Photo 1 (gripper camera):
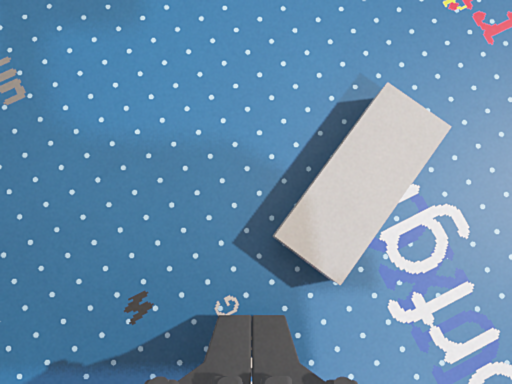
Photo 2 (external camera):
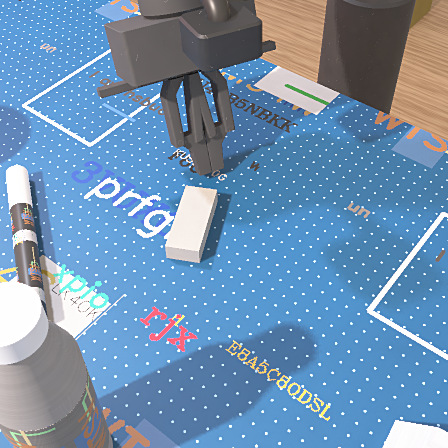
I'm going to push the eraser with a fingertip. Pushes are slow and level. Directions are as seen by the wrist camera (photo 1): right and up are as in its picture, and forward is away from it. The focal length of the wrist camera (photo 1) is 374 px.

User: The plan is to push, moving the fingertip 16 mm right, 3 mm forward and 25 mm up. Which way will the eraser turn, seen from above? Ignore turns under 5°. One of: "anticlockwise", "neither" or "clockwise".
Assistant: neither

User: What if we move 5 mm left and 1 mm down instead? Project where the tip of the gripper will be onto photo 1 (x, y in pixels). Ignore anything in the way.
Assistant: (235, 331)
